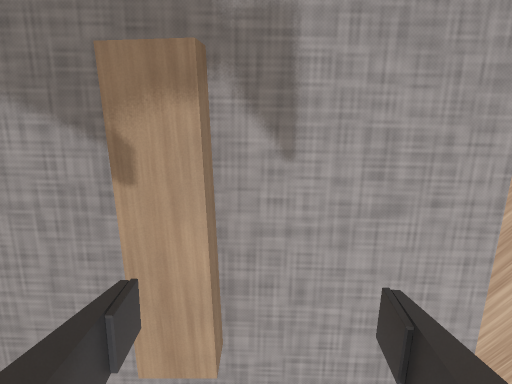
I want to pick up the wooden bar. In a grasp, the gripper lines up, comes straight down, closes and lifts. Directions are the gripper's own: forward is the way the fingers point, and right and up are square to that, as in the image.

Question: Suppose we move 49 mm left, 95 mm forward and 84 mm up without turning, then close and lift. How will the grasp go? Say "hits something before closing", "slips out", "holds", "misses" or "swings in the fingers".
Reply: holds
